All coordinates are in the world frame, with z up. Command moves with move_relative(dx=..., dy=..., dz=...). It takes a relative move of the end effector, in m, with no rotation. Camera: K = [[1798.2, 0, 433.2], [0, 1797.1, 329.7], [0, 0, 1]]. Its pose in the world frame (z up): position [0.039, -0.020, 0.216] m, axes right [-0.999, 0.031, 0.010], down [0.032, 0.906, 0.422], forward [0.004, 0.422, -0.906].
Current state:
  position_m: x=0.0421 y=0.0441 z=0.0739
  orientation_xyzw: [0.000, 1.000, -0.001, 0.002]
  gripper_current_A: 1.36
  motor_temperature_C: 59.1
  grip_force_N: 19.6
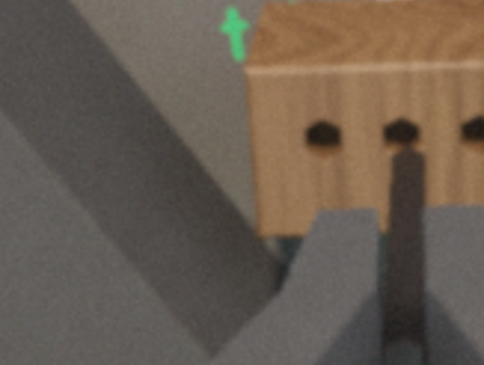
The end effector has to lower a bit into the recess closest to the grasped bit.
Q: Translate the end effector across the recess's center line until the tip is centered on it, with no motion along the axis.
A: move_relative(dx=0.0008, dy=-0.0006, dz=0.0000)
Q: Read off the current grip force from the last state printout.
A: 19.6 N
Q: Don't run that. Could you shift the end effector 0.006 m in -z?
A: move_relative(dx=0.0000, dy=0.0000, dz=-0.0060)
